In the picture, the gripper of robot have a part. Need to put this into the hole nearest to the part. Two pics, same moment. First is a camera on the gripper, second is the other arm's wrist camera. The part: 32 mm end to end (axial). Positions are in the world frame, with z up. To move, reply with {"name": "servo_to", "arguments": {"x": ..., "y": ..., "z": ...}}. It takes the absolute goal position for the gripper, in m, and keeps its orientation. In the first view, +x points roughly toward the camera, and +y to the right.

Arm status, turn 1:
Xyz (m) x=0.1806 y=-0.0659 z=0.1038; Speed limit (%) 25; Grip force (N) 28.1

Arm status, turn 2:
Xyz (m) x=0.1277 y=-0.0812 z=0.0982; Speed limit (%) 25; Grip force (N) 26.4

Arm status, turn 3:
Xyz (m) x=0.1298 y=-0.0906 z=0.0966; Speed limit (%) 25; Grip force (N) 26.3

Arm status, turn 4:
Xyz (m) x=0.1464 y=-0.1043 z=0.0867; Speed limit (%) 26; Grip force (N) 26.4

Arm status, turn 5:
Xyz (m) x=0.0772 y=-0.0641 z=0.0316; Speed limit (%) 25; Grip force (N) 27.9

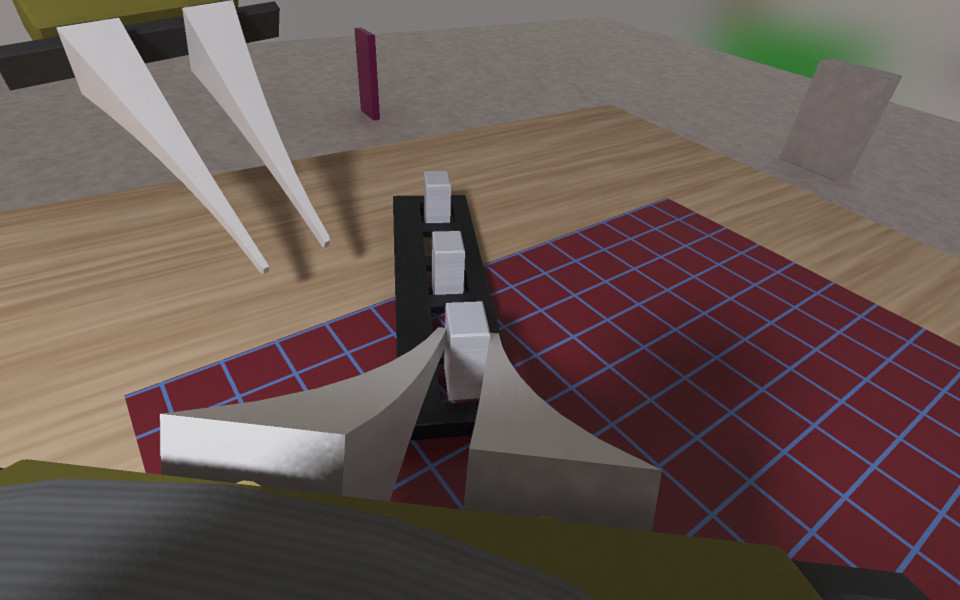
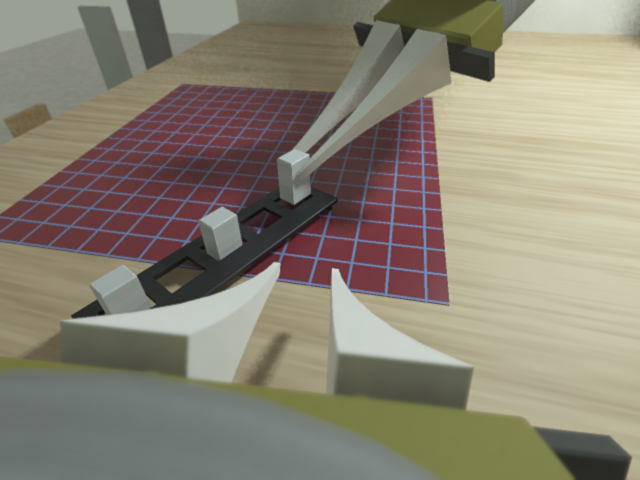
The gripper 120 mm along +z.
{"name": "servo_to", "arguments": {"x": 0.0772, "y": -0.0641, "z": 0.1516}}

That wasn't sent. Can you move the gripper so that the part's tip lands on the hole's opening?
{"name": "servo_to", "arguments": {"x": 0.0750, "y": -0.0642, "z": 0.0314}}
